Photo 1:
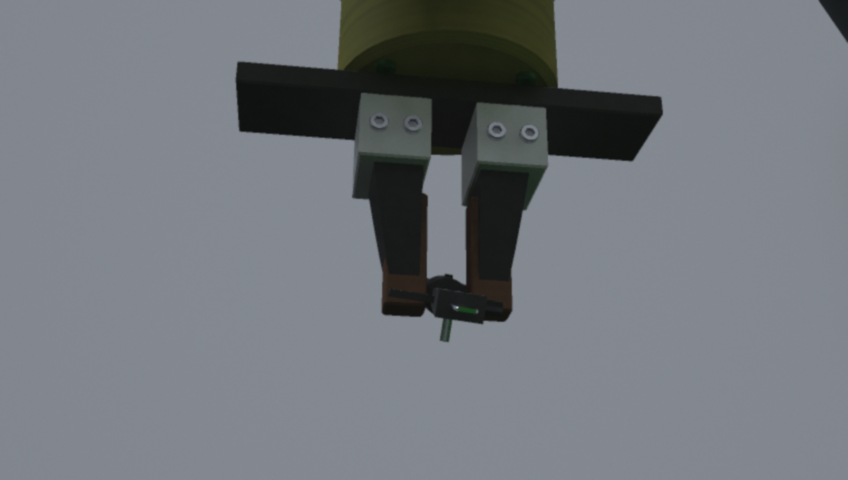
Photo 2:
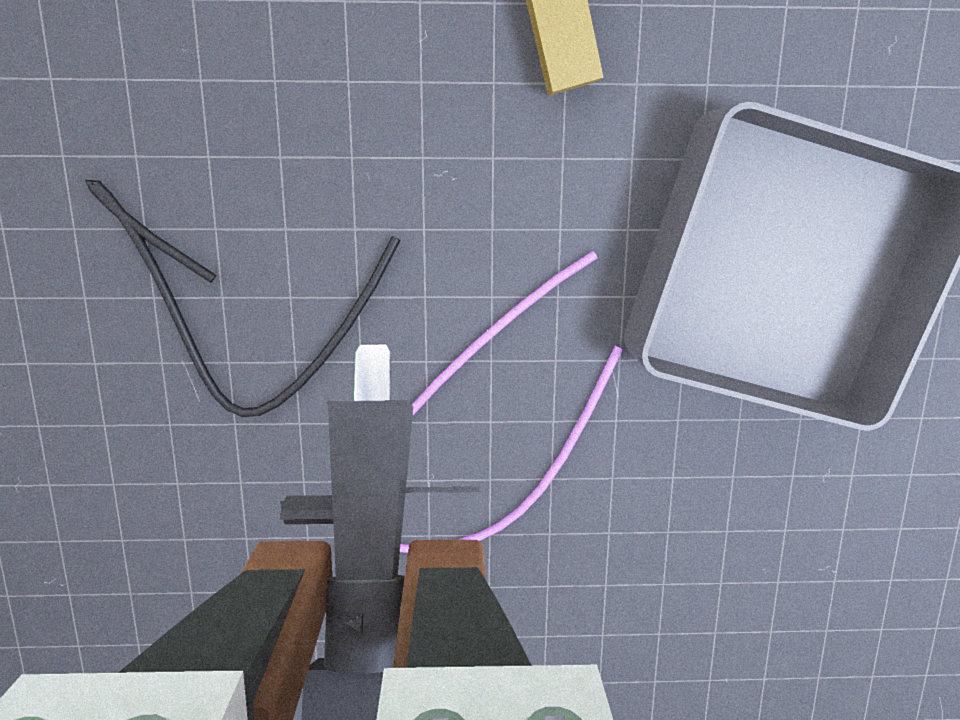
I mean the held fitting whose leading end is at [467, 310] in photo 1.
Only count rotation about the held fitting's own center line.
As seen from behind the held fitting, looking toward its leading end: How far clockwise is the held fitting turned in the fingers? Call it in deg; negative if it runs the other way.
-5
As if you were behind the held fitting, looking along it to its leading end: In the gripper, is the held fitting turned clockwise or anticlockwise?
anticlockwise
